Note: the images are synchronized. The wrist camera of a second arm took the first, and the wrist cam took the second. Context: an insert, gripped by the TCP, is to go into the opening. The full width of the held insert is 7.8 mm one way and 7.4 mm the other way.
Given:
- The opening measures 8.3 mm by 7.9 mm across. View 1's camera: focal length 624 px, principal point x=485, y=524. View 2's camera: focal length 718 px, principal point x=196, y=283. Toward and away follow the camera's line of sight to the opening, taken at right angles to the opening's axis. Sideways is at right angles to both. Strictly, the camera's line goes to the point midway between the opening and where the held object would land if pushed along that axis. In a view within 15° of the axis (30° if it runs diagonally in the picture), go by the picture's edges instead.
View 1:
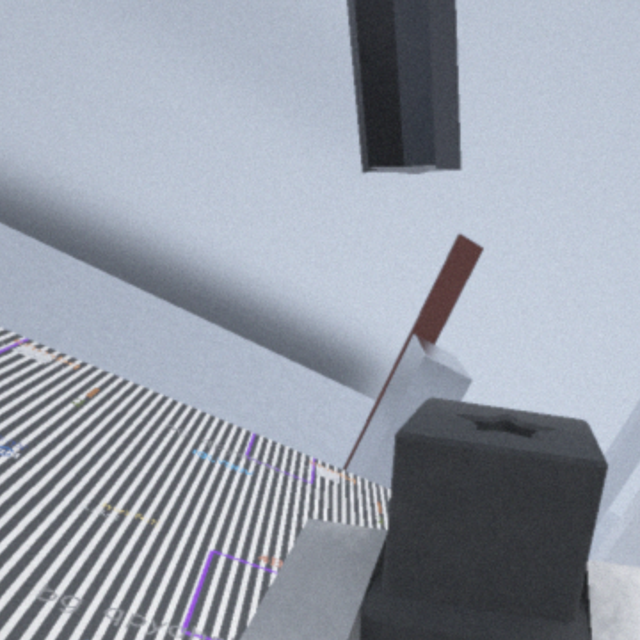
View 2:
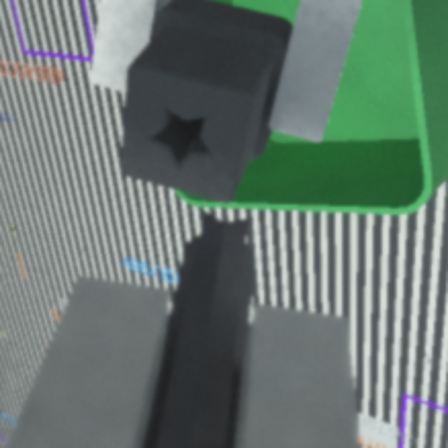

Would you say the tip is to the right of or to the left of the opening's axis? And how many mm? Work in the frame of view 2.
right, 9.7 mm

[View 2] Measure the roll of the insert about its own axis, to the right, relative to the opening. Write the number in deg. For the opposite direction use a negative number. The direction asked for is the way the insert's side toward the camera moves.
-1

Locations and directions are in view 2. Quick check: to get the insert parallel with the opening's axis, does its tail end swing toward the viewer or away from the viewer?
away

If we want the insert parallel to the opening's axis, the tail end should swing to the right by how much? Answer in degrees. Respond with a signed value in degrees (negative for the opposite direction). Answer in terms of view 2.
-7
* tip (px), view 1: x=409, y=170
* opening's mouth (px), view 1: x=505, y=424
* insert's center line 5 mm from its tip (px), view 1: x=404, y=90
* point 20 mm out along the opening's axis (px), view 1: x=544, y=161
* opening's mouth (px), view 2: x=181, y=138
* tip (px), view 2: x=222, y=239
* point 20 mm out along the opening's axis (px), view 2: x=129, y=224
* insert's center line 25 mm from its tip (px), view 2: x=196, y=407
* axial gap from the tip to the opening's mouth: 18.1 mm
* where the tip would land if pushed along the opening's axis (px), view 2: x=256, y=158
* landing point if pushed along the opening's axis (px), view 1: x=389, y=407
